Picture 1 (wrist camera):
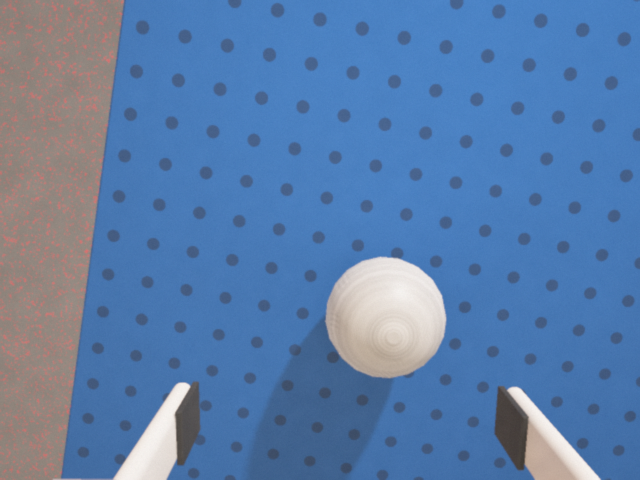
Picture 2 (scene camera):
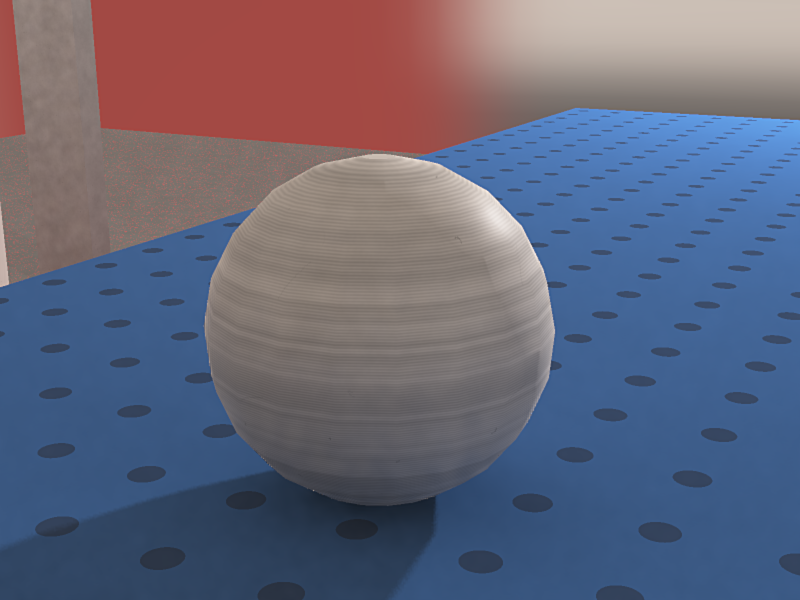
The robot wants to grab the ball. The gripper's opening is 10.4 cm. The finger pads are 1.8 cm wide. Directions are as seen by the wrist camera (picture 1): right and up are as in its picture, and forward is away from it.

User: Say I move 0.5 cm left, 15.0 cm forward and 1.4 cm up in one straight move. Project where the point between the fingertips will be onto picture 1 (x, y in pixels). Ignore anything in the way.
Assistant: [327, 306]

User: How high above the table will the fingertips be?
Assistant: 1.6 cm

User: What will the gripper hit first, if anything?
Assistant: The ball

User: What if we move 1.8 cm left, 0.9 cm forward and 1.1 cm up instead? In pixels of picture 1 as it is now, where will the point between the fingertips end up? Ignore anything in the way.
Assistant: [298, 368]

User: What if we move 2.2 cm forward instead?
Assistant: [344, 387]

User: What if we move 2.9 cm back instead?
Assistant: [353, 443]

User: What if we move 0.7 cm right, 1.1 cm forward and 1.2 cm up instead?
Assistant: [364, 365]

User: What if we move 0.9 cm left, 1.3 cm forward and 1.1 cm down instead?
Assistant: [322, 423]

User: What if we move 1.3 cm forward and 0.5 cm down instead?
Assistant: [345, 408]

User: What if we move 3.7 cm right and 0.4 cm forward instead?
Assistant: [448, 404]

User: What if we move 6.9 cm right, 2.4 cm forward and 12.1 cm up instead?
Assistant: [515, 86]
